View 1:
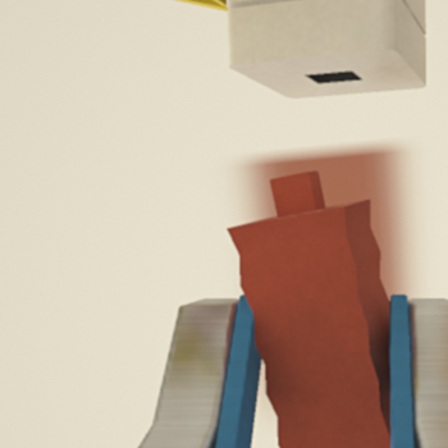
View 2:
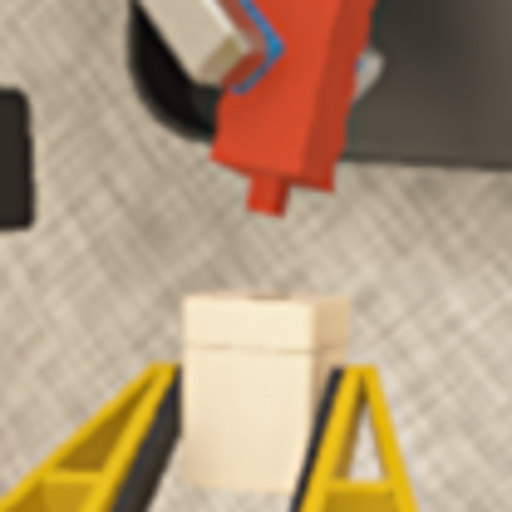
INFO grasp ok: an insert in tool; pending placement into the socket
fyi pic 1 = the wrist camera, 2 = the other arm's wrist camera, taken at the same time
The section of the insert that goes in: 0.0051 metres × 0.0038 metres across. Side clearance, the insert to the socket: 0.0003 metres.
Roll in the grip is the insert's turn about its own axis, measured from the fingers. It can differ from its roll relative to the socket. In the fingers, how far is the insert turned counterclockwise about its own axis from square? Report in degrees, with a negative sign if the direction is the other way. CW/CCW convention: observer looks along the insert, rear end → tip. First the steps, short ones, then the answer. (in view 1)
Across its tip, its midline runs from [275, 178] to [313, 171]
Square in the fingers, that would run from [273, 178] to [314, 170]
So it's rolled about 14° counterclockwise
=> 14
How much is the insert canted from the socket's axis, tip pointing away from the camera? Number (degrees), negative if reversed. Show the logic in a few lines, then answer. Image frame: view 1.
If it were straight, the insert would be seen about 84° from end-on
It's seen about 88° from end-on
Its rear end leans 88 - 84 = 4° away from the camera, so its tip points toward the camera
=> -4
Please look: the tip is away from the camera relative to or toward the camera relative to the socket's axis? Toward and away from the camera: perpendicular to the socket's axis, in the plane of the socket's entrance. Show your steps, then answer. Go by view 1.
View 1: tip at [294, 174], socket at [334, 77]
View 2: tip at [264, 213], socket at [269, 296]
Let g be the gap along the axis, d the offset away from view 1's camera, and s the offset to the right in view 1
s ≈ -5.1 mm
In view 1 it looks 11.2 mm out along the axis: 0.97 g + 0.24 d + 0.01 s = 11.2
In view 2 it looks -1.0 mm across the axis (right is positive): 0.78 d + 0.63 s = -1.0
Solving: g = 10.9 mm, d = 2.8 mm
=> away
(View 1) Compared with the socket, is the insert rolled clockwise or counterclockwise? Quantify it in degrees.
clockwise, 2°
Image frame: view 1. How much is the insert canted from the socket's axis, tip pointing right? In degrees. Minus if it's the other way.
-10
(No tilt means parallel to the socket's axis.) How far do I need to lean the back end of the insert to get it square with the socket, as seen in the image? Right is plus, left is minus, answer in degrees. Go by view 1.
-10°
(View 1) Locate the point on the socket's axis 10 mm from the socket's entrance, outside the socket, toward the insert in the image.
[336, 165]
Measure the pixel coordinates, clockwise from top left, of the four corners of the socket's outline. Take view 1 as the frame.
[304, 75], [351, 70], [363, 80], [318, 83]
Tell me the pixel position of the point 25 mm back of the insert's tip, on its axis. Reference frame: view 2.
[307, 23]
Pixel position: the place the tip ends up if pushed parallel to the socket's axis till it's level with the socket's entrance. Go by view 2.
[261, 299]
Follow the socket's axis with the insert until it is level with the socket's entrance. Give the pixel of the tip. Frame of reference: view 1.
[291, 83]
